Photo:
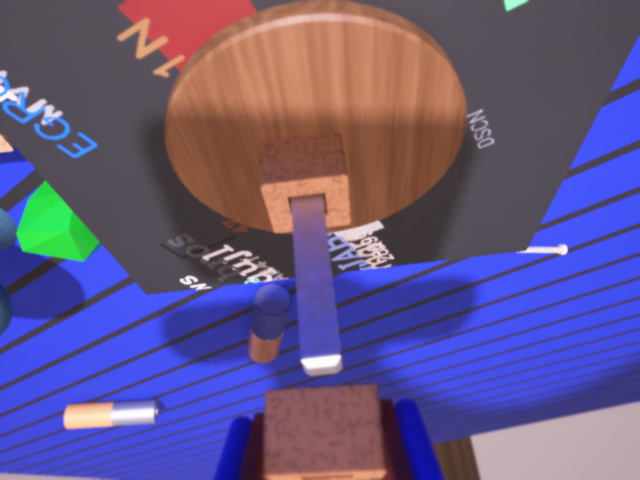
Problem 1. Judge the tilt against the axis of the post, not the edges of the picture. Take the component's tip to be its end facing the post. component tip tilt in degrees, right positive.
3
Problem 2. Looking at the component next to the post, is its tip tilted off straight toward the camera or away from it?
Its tip is tilted off toward the camera.
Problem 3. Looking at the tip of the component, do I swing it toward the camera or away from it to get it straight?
Away
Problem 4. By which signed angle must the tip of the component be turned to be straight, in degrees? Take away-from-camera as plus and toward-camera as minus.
+3°
